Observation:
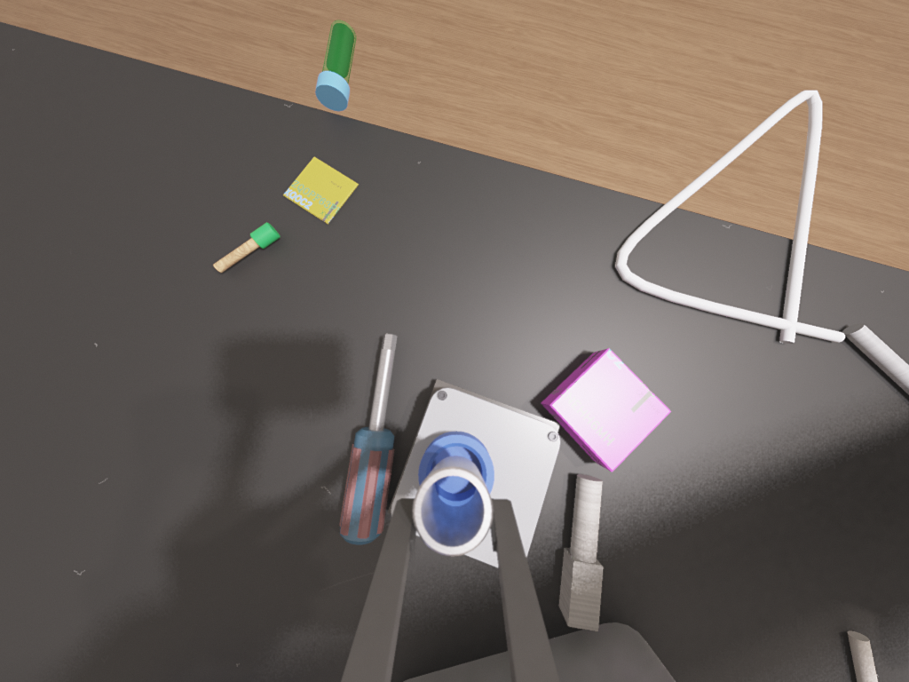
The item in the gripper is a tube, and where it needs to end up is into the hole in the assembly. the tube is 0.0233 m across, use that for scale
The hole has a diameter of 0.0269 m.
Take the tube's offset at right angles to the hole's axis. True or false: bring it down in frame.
True

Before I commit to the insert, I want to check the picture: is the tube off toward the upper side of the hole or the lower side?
It's off toward the upper side in the picture.

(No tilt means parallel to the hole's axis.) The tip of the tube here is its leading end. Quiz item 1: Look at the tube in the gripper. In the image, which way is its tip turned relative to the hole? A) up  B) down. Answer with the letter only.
B

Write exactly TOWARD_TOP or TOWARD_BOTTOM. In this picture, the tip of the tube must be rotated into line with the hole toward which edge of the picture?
TOWARD_TOP
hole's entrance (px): [456, 474]
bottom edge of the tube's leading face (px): [455, 512]
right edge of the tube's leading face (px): [481, 483]
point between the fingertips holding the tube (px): [454, 502]
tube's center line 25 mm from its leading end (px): [454, 492]
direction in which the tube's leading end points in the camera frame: [0.01, 0.30, 0.95]
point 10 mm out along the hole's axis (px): [456, 480]
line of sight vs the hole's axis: 14.3°
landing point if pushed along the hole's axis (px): [456, 471]
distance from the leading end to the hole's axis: 1 mm
